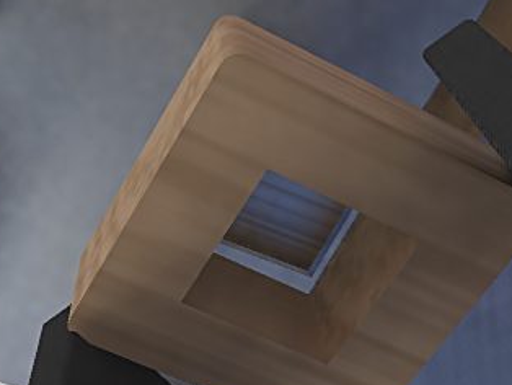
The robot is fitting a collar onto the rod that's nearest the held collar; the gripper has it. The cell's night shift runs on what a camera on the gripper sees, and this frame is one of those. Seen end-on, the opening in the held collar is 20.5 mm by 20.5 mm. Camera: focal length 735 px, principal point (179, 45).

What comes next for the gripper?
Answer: Turn the collar 4° counterclockwise, as seen from its tail end. Then guide it straight on.
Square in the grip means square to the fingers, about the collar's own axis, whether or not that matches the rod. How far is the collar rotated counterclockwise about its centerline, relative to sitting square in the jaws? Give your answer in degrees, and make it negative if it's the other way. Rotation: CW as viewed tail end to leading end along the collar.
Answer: 22
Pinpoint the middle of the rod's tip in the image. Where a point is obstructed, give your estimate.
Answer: (283, 208)
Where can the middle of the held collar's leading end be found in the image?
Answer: (284, 210)
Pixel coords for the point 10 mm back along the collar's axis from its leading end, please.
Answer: (295, 257)
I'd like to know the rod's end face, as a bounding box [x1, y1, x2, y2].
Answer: [207, 141, 360, 271]
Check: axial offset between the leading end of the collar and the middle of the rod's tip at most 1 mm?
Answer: yes
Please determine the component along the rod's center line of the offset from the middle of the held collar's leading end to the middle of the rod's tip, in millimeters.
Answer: 0.4 mm
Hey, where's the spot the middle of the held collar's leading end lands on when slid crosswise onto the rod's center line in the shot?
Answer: (283, 210)
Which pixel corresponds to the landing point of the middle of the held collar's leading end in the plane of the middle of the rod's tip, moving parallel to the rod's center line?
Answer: (284, 208)
